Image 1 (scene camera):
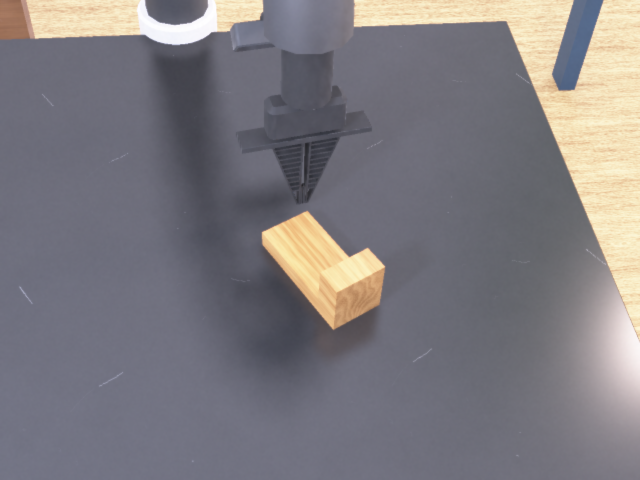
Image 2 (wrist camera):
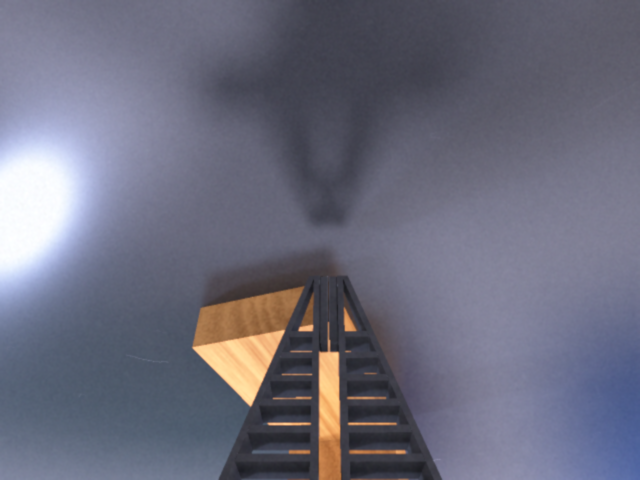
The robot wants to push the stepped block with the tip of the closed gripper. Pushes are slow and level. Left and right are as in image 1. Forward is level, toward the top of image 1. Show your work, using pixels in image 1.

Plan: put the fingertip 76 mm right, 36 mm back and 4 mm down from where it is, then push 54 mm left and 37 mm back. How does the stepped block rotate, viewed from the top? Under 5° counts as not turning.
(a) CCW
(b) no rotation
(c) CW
Center of mass: (329, 272)
Path: (382, 235) to (324, 265)
Looking along the push, its line passes 15 mm right of the center of mass.
Pushing on the right turns it counterclockwise.
Answer: a
